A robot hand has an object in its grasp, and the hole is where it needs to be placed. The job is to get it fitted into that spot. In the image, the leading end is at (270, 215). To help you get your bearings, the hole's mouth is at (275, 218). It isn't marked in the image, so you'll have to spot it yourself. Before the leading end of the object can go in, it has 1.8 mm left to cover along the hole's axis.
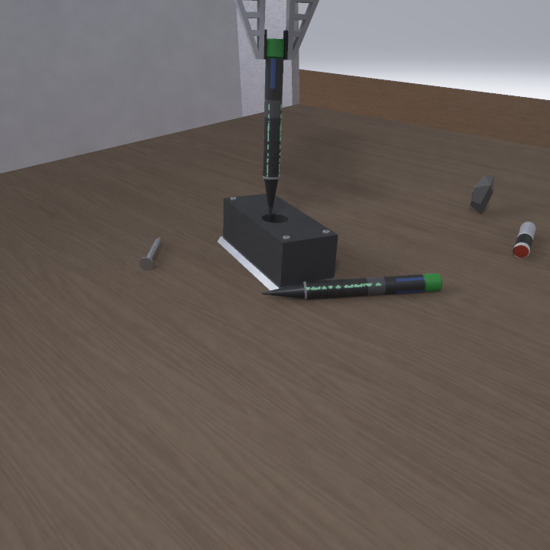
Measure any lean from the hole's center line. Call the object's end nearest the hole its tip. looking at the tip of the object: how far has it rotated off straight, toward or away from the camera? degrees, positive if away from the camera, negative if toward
-4°
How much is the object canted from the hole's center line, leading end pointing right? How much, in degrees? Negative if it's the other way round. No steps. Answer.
+1
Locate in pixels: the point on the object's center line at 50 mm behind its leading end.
(272, 140)
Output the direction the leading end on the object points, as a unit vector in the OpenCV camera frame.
[-0.03, 0.93, 0.36]
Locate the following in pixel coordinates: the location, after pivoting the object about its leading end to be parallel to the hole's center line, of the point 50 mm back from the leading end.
(273, 141)
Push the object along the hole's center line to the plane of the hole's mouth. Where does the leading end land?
(270, 218)
